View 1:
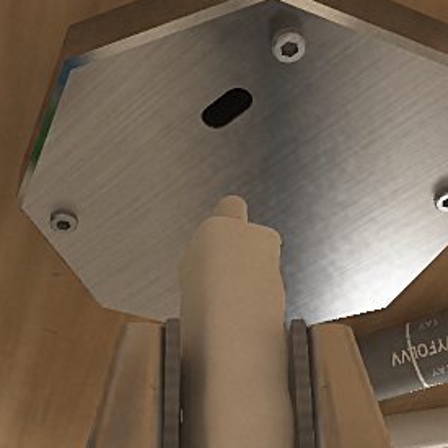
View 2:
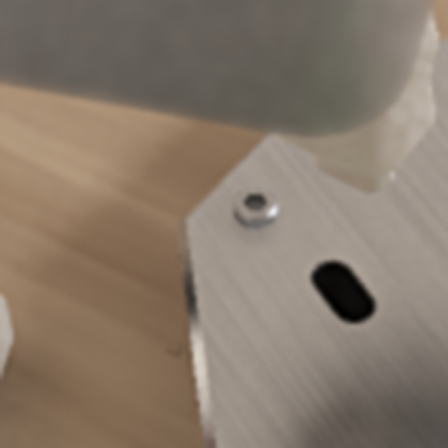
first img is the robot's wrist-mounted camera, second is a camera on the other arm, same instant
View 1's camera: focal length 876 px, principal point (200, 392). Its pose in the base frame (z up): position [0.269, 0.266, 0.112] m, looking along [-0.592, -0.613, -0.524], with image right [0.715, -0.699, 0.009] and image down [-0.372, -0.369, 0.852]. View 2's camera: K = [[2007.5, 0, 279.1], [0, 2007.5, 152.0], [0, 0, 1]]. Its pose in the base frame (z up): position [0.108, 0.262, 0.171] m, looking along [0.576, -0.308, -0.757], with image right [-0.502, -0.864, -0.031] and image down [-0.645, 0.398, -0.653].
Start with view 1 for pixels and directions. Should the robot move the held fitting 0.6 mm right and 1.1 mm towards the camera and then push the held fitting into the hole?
No. Roll the held fitting 26° clockwise, as seen from its tail end. Then make that move, and push it straight in.

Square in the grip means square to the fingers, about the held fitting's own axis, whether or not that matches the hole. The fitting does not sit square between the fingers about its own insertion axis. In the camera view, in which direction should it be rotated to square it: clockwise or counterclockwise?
Counterclockwise

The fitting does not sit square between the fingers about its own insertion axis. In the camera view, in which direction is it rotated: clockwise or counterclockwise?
Clockwise
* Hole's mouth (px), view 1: (226, 108)
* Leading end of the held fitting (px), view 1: (226, 215)
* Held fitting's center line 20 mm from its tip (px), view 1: (231, 333)
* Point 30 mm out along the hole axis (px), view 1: (232, 267)
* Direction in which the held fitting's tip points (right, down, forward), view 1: [-0.01, -0.84, 0.54]
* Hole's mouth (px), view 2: (343, 291)
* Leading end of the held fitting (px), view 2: (352, 169)
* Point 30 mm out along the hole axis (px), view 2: (340, 89)
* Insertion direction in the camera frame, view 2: [0.03, 0.65, 0.76]
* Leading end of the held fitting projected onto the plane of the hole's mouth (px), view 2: (353, 297)
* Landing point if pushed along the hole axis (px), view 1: (223, 115)
